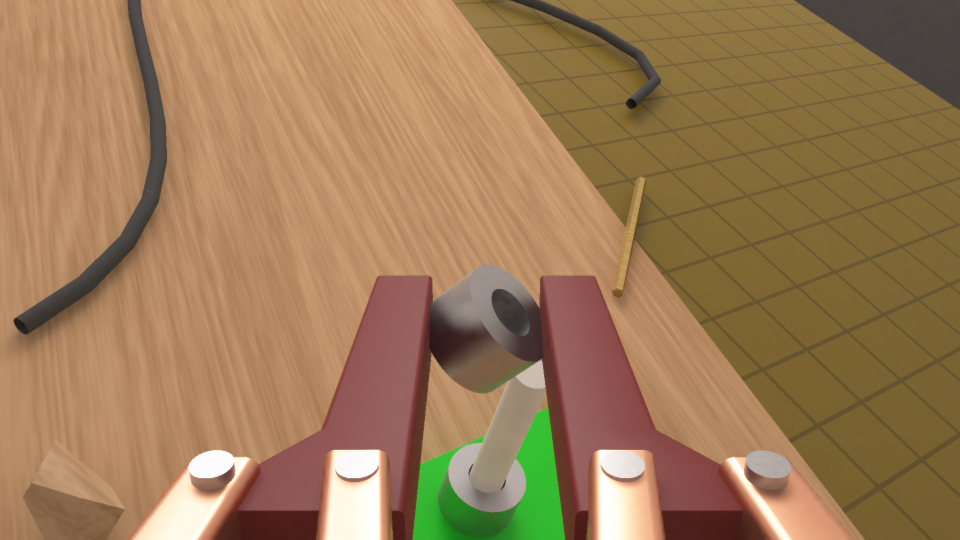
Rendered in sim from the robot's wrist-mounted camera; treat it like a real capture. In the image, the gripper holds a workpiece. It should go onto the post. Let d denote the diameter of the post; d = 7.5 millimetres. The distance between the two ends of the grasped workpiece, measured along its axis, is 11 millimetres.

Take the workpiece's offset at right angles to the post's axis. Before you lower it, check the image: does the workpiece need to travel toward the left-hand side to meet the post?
No
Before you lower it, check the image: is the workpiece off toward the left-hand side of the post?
Yes
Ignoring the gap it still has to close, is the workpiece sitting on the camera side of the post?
Yes
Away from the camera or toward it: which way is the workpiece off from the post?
toward
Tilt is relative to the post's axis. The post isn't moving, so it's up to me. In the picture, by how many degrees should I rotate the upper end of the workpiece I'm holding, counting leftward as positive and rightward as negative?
29°
